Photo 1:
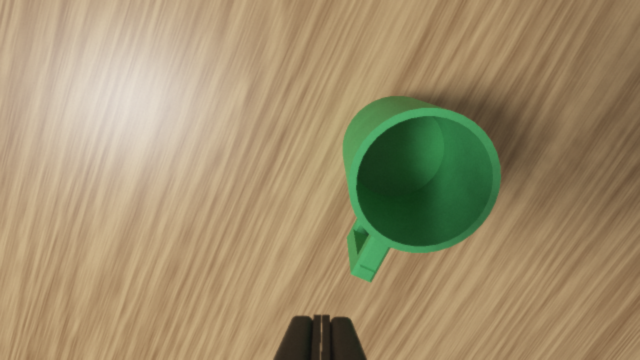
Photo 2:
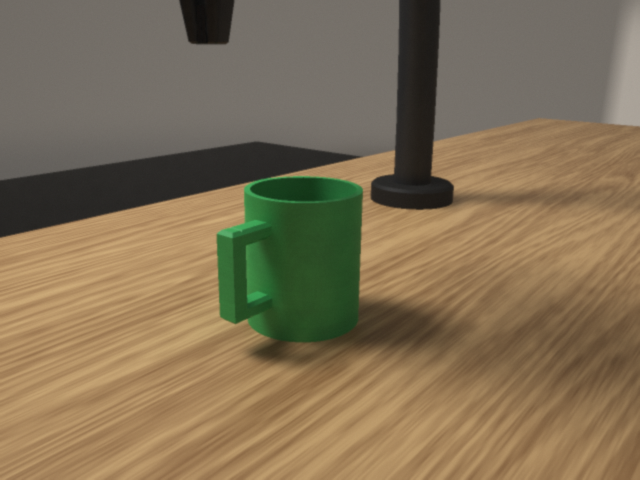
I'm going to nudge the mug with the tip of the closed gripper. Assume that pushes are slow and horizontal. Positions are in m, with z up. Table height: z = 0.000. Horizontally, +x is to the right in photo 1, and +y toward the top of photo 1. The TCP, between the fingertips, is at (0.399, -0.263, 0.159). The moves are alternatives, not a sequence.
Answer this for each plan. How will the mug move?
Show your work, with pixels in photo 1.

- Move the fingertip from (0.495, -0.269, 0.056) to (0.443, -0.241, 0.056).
Center of mass: (399, 171)
Path: (504, 223) to (409, 170)
Looking along the push, its line passes 0.006 m right of the center of mass.
Pushing on the right turns it counterclockwise.
Answer: It slides, and turns counterclockwise by about 25° (seen from above).

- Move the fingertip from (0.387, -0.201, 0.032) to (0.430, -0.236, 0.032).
Center of mass: (399, 171)
Path: (301, 87) to (379, 151)
Looking along the push, its line passes 0.001 m left of the center of mass.
That leaves almost no lever to turn it.
Answer: It slides along with almost no turn.
